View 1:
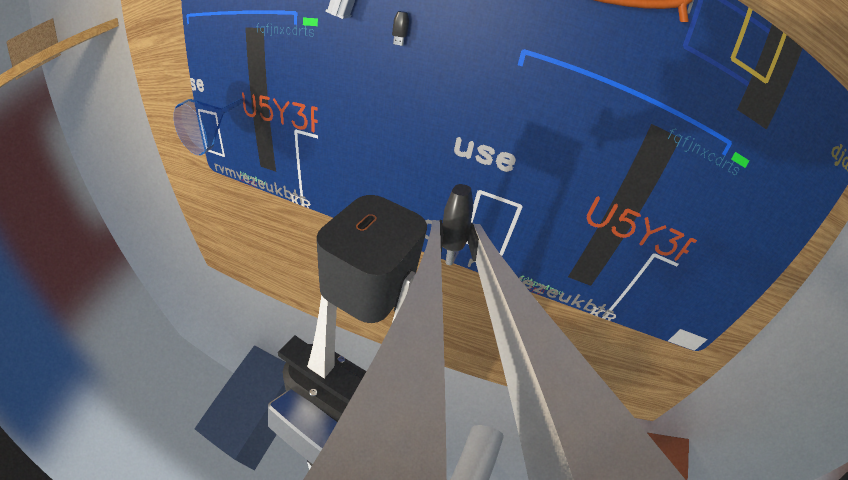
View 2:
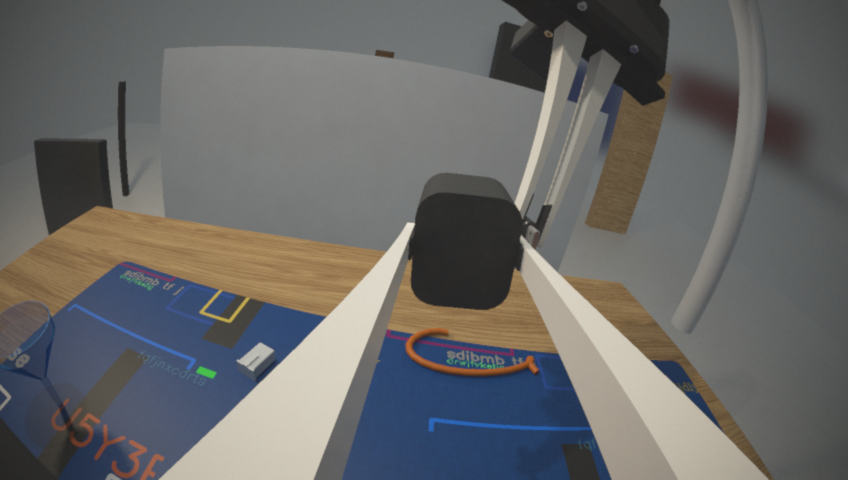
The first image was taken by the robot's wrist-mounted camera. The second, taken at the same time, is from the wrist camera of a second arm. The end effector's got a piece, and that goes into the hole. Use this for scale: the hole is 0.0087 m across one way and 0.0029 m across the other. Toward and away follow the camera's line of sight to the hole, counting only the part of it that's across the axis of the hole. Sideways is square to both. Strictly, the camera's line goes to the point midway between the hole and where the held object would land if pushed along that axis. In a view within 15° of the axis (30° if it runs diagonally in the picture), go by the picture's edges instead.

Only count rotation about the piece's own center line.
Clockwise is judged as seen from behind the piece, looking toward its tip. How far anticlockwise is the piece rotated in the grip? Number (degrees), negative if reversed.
-18
